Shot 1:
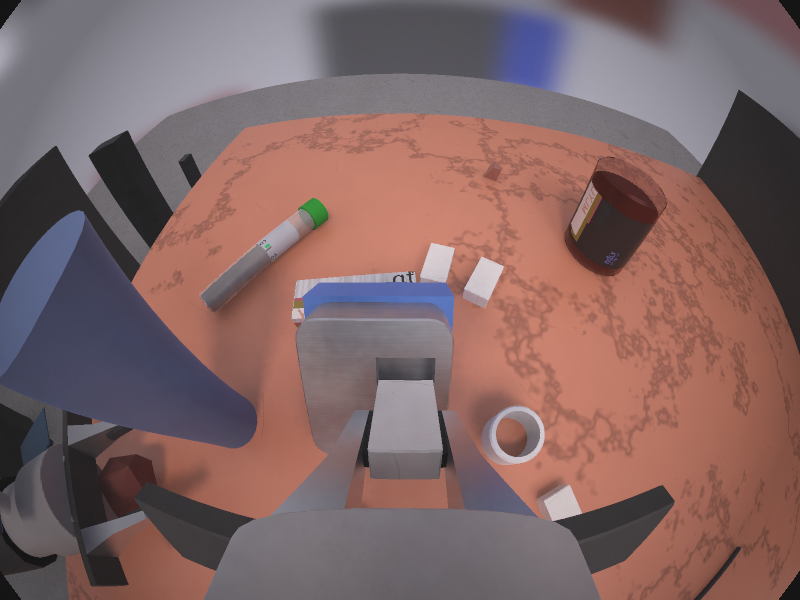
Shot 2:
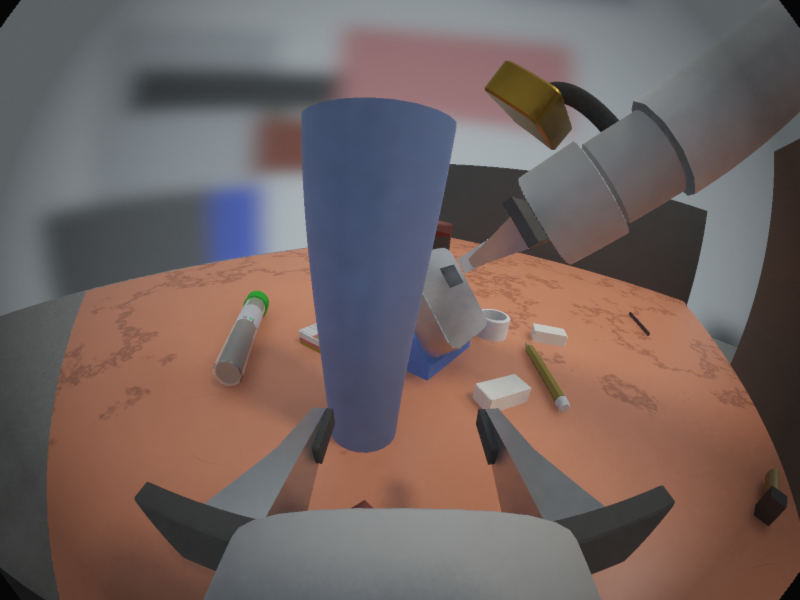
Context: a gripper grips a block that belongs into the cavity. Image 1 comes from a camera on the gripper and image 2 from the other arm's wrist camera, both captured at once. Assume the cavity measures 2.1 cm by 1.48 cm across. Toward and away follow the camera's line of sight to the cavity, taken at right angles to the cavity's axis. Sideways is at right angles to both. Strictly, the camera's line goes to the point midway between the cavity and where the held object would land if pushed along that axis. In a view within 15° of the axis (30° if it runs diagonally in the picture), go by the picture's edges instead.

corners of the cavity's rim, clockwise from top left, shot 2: (439, 268), (454, 264), (463, 282), (449, 288)
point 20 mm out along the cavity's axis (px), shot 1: (405, 409)
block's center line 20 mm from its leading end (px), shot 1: (405, 434)
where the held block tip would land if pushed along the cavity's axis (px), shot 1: (405, 372)
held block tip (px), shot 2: (466, 264)
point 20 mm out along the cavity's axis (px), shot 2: (474, 262)
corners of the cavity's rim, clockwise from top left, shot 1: (375, 357), (435, 357), (433, 392), (377, 392)
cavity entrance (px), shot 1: (405, 376)

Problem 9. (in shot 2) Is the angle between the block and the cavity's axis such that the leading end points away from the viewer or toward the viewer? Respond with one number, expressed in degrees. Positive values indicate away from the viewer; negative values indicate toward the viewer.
0
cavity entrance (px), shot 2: (452, 275)
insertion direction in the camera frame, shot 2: [-0.65, 0.40, 0.64]

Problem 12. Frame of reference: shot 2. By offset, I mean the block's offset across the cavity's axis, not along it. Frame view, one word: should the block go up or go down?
down
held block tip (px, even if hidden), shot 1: (405, 393)
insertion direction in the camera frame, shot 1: [0.02, -0.28, 0.96]
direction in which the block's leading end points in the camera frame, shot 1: [0.02, -0.27, 0.96]
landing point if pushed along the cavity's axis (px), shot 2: (451, 273)

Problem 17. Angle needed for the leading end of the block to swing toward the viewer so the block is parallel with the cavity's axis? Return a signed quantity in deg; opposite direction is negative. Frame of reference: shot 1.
0
